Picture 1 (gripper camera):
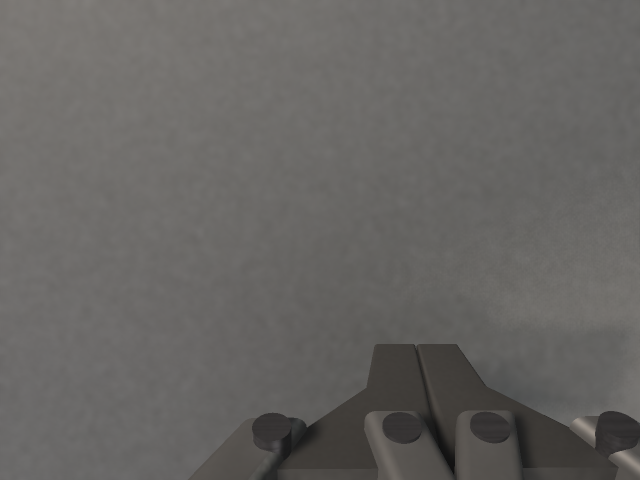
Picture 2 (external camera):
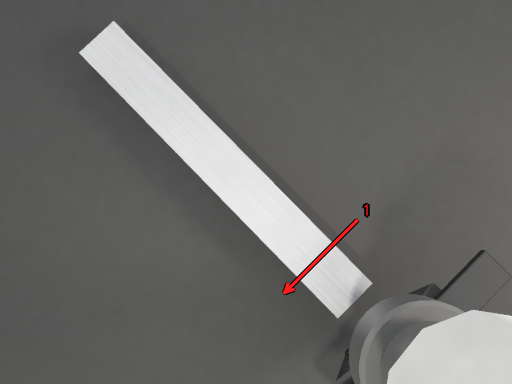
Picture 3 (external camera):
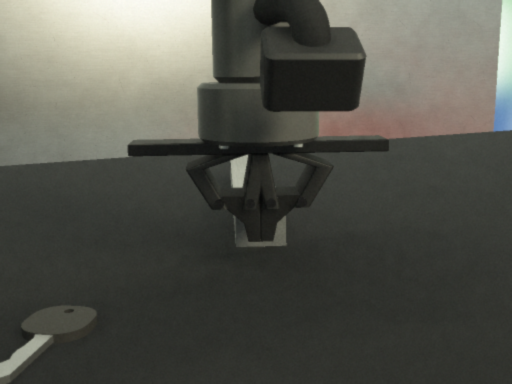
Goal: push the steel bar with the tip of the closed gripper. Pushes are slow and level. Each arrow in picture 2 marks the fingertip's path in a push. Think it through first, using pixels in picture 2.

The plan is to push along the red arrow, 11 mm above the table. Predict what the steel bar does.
Center of mass: [223, 168]
Path: [356, 220] to [285, 292]
Looking along the push, its line passes 79 mm left of the center of mass.
Pushing on the left turns it clockwise.
Answer: It slides, and turns clockwise by about 25° (seen from above).
